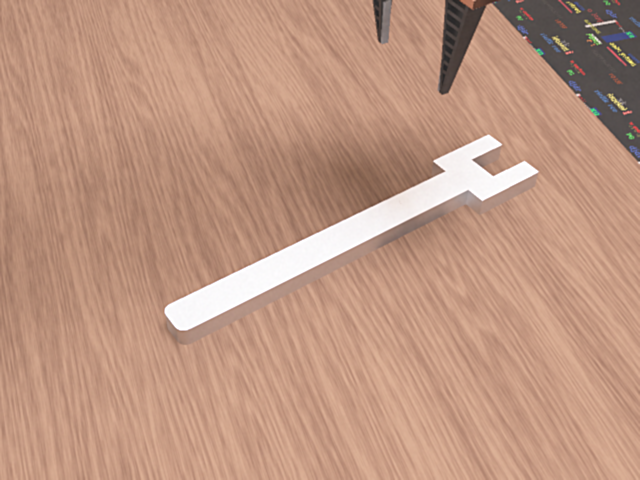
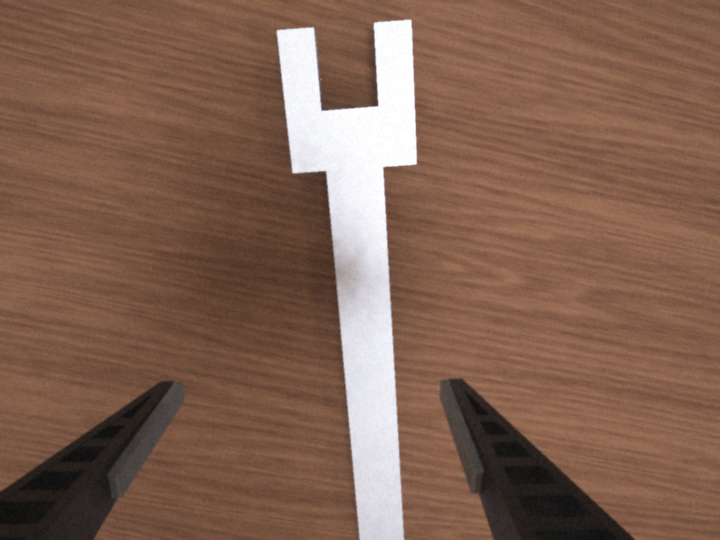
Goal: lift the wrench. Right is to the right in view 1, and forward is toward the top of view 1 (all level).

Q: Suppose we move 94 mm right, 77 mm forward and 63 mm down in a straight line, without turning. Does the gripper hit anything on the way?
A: No.
